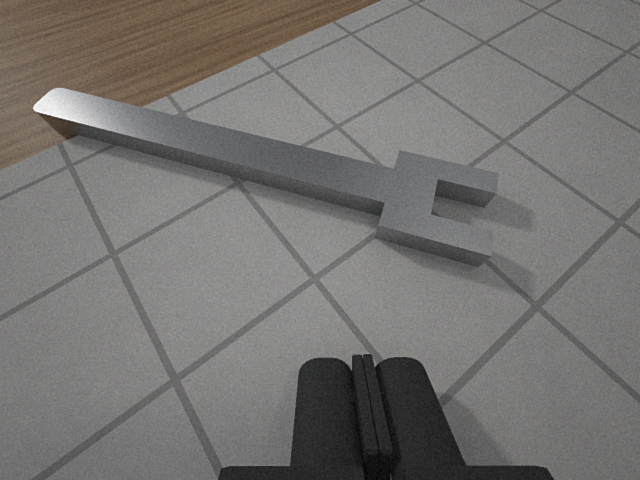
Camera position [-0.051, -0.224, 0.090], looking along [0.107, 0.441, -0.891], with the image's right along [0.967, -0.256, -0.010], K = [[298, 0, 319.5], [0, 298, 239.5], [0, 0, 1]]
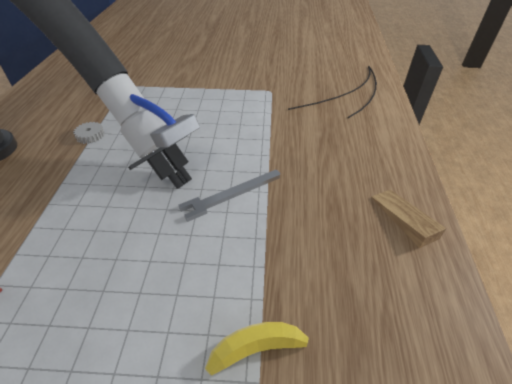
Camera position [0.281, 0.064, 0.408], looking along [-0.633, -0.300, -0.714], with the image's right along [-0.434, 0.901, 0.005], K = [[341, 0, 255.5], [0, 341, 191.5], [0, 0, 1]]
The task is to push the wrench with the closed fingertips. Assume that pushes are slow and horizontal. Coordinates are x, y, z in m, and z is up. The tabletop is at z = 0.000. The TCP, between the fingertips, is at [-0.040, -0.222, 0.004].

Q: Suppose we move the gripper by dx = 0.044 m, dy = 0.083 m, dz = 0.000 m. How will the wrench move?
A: It slides, and turns counterclockwise by about 30° (seen from above).
